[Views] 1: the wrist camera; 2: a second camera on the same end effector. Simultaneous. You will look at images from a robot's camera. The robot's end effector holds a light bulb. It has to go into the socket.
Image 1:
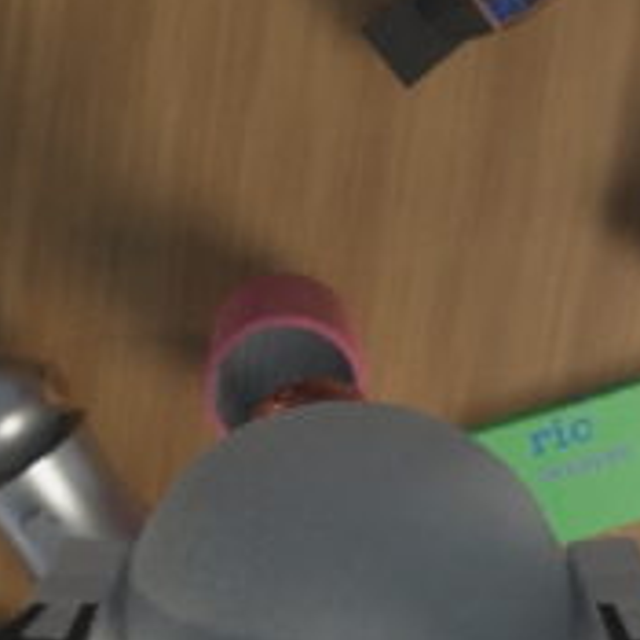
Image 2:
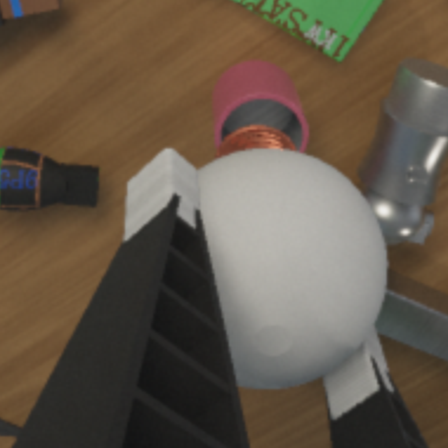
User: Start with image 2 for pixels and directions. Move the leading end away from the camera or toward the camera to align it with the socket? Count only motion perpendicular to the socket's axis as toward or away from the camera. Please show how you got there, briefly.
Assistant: Image 2: leading end at (257, 162), socket at (261, 137)
Image 1: leading end at (315, 445), socket at (285, 393)
Let g be the gap along the axis, d the offset away from image 2's camera, and s the offset to the right in image 2
s ≈ -2.8 mm
In image 2 it looks 7.2 mm out along the axis: 0.43 g + 0.9 d + 0.01 s = 7.2
In image 1 it looks 8.8 mm out along the axis: 0.34 g - 0.51 d + 0.79 s = 8.8
Solving: g = 25.9 mm, d = -4.3 mm
Final answer: Away
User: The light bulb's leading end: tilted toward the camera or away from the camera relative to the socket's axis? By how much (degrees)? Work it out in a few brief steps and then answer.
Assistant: If it were straight, the light bulb would be seen about 27° from end-on
It's seen about 25° from end-on
Its tail end leans 27 - 25 = 2° toward the camera, so its leading end points away from the camera
Final answer: Away, 2 degrees
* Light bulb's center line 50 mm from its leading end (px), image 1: (341, 584)
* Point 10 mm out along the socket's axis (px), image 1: (285, 412)
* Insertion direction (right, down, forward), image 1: [-0.02, -0.06, 1.00]
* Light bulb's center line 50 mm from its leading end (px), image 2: (265, 248)
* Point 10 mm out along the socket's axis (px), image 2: (264, 150)
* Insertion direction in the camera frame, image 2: [0.03, -0.51, 0.86]
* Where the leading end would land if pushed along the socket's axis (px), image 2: (251, 126)
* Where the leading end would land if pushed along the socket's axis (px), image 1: (312, 393)
